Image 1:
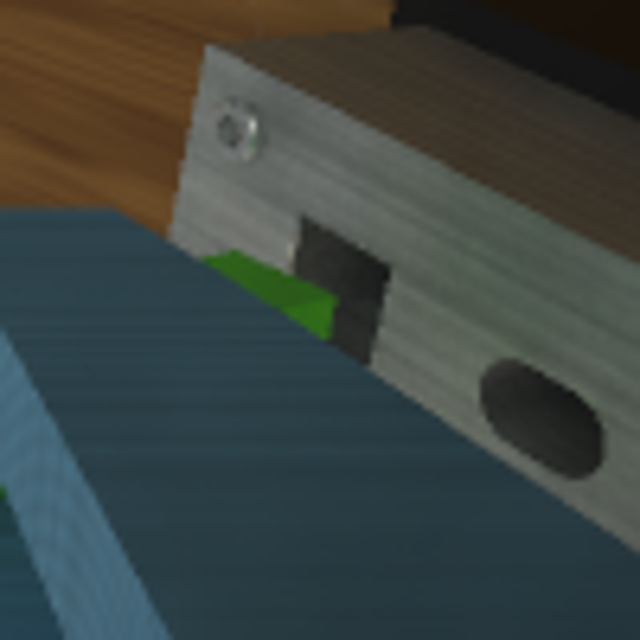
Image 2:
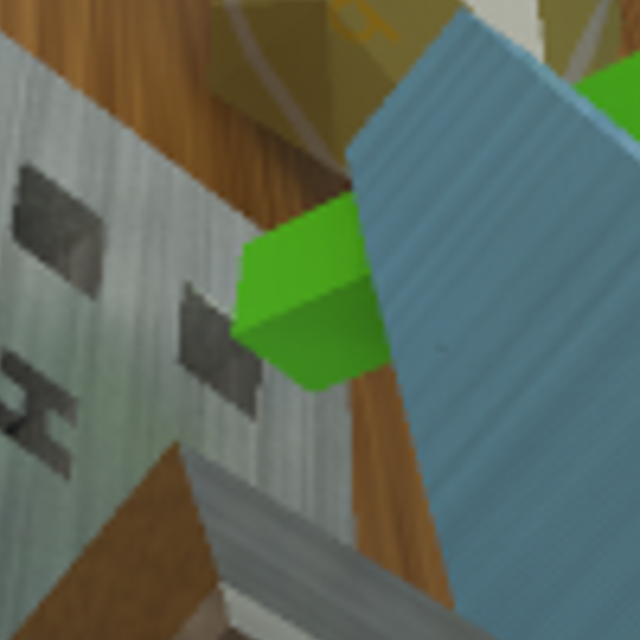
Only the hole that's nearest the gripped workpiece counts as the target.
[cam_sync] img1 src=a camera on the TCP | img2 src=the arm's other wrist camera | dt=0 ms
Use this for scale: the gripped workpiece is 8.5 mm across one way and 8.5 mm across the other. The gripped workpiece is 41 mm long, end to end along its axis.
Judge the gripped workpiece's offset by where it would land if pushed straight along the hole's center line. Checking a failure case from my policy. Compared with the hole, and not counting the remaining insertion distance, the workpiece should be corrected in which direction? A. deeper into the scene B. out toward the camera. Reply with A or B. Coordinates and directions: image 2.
A
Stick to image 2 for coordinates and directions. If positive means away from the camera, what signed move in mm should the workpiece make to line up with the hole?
+2.0 mm
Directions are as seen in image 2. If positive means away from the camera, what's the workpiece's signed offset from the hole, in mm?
-2.0 mm
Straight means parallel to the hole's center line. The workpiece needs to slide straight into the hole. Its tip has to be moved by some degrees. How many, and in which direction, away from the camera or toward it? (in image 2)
7.6 degrees, toward the camera.
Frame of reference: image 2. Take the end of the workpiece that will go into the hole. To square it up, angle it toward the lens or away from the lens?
Toward the lens
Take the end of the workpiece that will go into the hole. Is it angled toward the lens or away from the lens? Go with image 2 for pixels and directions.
Away from the lens
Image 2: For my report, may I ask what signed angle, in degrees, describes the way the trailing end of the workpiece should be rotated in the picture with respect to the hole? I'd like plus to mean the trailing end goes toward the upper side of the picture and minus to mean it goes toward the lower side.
+7.2°
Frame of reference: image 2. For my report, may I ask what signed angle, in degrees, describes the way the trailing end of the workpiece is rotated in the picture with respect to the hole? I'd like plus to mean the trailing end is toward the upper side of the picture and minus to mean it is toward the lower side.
-7.2°
